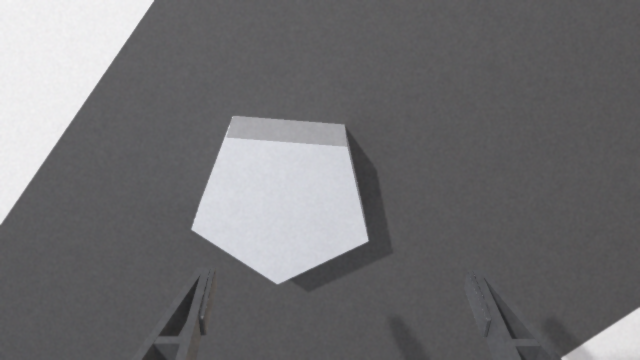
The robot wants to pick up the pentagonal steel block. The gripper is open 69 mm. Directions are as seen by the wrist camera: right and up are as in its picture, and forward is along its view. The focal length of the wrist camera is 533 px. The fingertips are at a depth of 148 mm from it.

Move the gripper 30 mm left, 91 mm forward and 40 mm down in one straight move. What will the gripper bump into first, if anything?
Nothing

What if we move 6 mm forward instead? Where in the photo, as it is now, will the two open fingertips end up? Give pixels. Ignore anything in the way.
(220, 272) and (460, 275)

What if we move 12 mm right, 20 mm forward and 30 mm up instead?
(266, 169) and (485, 172)
